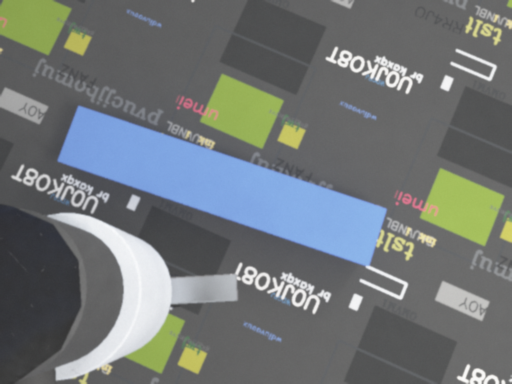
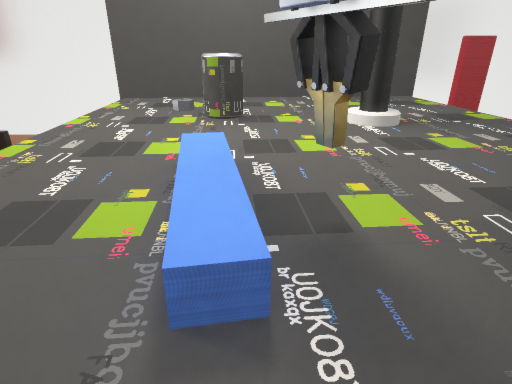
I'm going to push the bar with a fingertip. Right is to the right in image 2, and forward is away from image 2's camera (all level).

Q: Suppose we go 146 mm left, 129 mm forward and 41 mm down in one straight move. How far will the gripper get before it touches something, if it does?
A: About 93 mm
